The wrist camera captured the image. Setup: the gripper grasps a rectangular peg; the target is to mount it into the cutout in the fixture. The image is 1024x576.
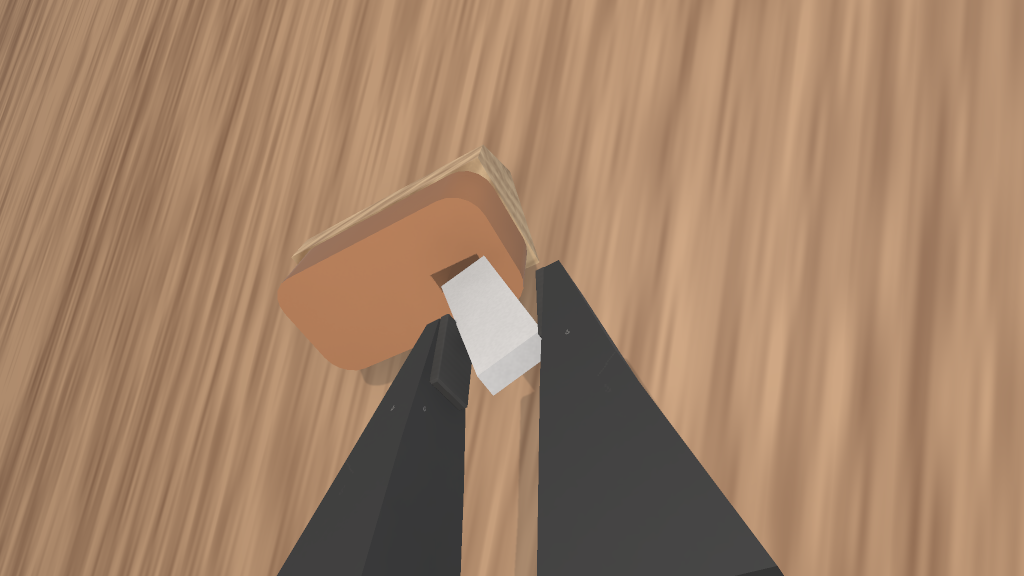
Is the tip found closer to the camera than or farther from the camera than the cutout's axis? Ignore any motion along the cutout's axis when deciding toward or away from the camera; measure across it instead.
closer
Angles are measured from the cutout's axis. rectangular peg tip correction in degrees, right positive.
14
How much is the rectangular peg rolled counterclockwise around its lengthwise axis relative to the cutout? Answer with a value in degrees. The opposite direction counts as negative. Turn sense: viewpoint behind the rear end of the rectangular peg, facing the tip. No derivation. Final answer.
+3
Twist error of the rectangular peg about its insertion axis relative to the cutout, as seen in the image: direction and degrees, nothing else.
counterclockwise 3°
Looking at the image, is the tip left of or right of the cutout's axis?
right
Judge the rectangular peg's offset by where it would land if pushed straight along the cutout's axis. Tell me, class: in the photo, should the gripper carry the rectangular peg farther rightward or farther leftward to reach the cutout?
It should carry it farther leftward.
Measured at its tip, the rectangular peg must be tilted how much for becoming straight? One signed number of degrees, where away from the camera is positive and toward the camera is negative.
-18°
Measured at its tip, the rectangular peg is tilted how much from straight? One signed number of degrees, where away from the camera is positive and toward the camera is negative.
+18°
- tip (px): (468, 278)
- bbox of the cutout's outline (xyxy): [430, 254, 488, 292]
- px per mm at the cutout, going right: 3.3
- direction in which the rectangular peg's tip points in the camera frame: [-0.25, -0.32, 0.92]
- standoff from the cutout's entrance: 6.6 mm
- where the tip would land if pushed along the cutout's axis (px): (471, 267)
